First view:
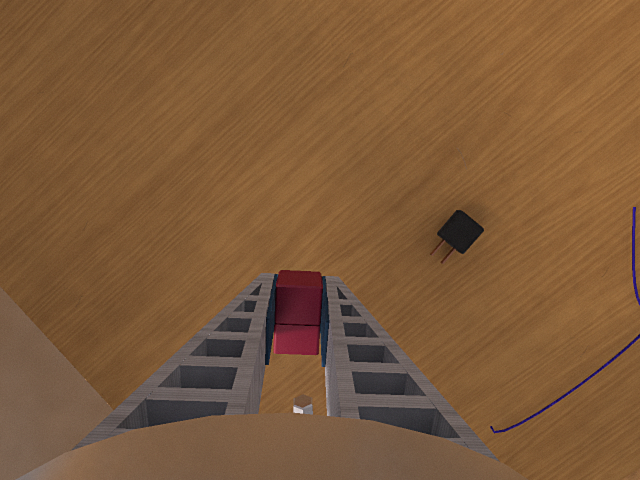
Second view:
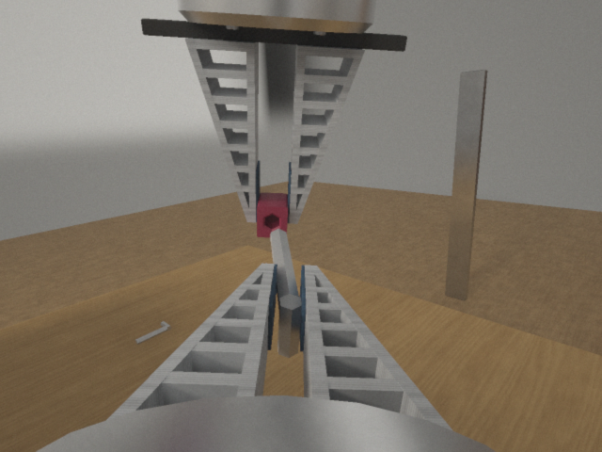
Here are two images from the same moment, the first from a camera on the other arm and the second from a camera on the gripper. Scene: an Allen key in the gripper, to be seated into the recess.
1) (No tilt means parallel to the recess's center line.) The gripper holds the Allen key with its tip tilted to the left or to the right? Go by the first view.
The tip is tilted to the left.

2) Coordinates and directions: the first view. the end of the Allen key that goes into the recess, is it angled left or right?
left

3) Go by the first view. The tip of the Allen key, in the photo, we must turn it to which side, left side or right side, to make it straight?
right

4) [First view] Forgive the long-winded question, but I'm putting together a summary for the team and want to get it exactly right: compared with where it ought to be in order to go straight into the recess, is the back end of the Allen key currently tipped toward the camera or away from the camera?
Away

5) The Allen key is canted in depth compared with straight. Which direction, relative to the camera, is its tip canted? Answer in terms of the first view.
Toward the camera

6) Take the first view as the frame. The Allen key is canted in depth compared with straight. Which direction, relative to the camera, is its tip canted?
Toward the camera

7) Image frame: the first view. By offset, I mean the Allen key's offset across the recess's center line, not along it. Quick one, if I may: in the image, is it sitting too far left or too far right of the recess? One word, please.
right

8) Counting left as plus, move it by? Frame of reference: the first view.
3.4 mm

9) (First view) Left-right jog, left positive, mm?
3.4 mm

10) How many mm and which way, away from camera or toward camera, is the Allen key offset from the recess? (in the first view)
2.3 mm toward the camera.

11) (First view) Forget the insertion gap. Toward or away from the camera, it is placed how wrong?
Too much toward the camera
